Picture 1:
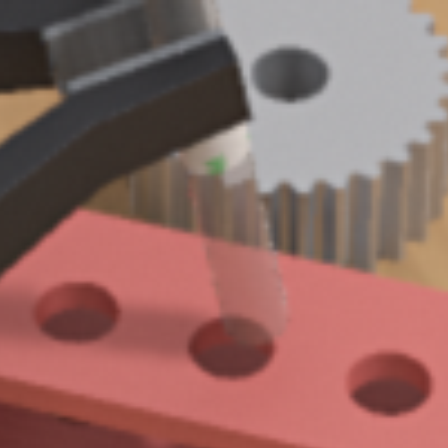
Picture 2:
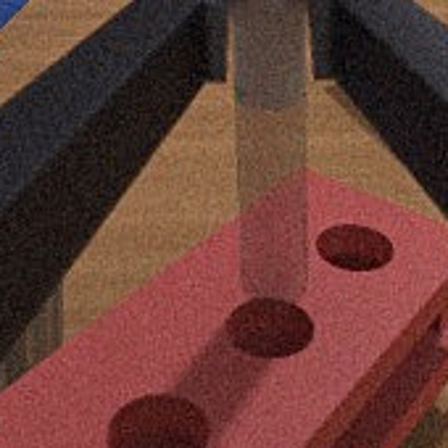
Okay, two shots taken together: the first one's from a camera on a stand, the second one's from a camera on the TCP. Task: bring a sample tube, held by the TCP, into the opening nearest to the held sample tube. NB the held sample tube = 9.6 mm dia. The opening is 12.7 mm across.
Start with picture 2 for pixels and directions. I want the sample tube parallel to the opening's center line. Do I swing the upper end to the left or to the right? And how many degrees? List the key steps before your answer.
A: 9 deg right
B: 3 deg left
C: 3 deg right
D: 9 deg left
Lower end at [274, 284]
30 mm back along its center line: [270, 115]
If it were straight, that would be at [285, 95]
The difference has a component of 13.2 px to the left
At about 7.37 px/mm, that's 13.2 / 7.37 = 1.8 mm
Its upper end leans asin(1.8 / 30) = 3° that way, so its lower end points to the right
Answer: C
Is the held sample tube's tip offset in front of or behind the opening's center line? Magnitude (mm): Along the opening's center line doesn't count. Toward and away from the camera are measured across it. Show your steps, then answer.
Picture 2: lower end at [274, 284], opening at [270, 327]
Picture 1: lower end at [257, 324], opening at [231, 347]
Let g be the gap along the axis, d the offset away from picture 2's camera, and s the offset to the right in picture 2
s ≈ 0.3 mm
In picture 2 it looks 5.6 mm out along the axis: 0.79 g + 0.62 d = 5.6
In picture 1 it looks 3.8 mm across the axis (right is positive): 0.97 d + 0.26 s = 3.8
Solving: g = 4.1 mm, d = 3.8 mm
Answer: 3.8 mm behind
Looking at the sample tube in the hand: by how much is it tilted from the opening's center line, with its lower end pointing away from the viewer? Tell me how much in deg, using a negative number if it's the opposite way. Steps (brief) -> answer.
If it were straight, the sample tube would be seen about 54° from end-on
It's seen about 44° from end-on
Its upper end leans 54 - 44 = 10° toward the viewer, so its lower end points away from the viewer
Answer: 10
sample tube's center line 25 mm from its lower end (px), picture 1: [226, 198]
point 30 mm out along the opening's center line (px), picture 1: [231, 196]
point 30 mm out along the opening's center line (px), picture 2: [280, 136]
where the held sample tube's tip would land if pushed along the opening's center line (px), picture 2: [273, 309]
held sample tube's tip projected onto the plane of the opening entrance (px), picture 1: [257, 344]
